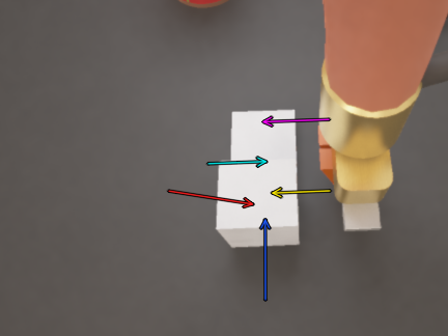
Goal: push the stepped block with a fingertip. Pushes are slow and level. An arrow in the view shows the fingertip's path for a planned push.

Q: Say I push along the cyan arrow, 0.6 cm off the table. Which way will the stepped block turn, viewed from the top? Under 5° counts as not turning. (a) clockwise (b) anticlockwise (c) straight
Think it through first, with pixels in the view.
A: The push goes from [208, 163] to [265, 161].
In the view, it goes mostly right.
The center of mass is at [262, 189]. Projected to the push's height, it's at [264, 196].
The push's line passes above the center of mass.
Pushing right, above the center of mass, turns it clockwise.
Answer: a
